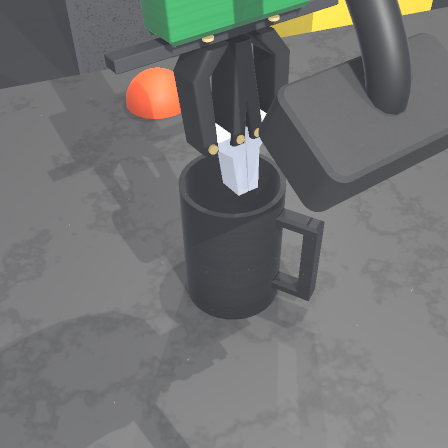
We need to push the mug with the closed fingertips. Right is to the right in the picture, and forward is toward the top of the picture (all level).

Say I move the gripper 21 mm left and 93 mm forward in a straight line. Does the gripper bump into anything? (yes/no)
no
